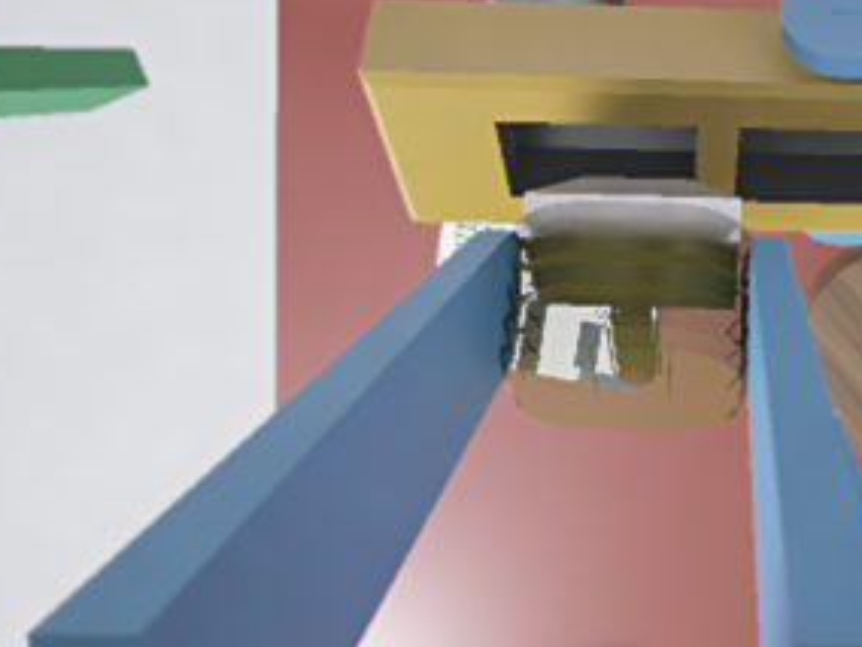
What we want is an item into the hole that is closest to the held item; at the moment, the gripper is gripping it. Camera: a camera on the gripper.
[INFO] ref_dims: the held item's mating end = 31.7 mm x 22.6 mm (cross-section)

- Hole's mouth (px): (599, 163)
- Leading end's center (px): (638, 198)
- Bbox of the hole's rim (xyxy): [493, 120, 698, 201]
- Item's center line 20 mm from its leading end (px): (631, 313)
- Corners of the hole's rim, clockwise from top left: (493, 120), (698, 126), (695, 201), (510, 196)
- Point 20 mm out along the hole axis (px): (592, 269)
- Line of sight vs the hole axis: 57°
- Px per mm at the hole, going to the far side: 3.2
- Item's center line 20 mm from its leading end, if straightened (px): (633, 313)
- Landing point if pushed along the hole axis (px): (641, 143)
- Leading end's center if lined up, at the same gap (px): (596, 217)
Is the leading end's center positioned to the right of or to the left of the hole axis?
Right
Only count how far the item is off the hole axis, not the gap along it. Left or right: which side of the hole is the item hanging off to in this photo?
right
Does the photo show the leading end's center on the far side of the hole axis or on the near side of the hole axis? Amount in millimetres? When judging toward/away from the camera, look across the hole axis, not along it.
Near side, 6.7 mm
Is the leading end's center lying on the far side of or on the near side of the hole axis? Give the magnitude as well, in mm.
Near side, 6.7 mm
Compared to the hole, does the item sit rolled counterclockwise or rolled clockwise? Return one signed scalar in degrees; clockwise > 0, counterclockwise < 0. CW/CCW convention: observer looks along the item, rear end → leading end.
-1
